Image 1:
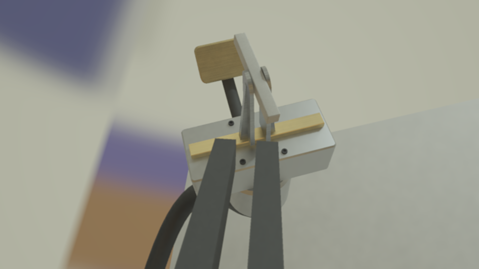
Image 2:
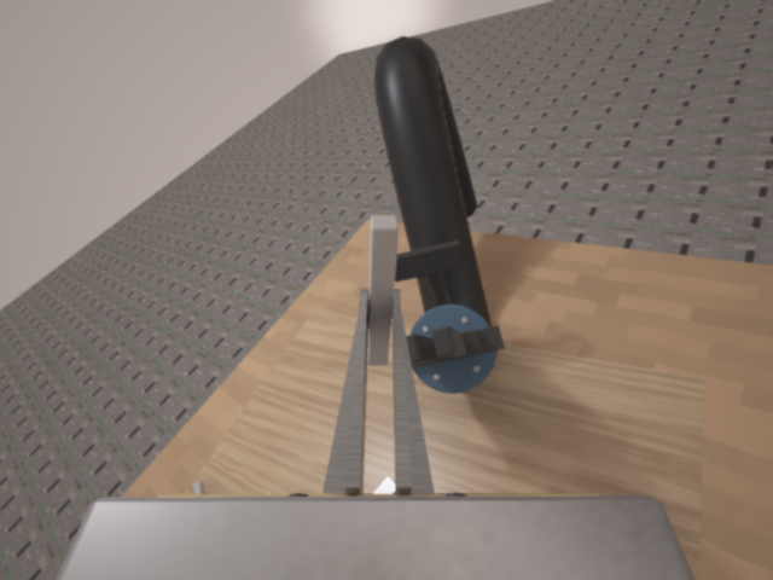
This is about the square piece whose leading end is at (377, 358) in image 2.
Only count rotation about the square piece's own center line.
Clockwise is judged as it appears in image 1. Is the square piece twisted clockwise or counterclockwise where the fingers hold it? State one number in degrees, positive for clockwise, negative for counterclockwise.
5
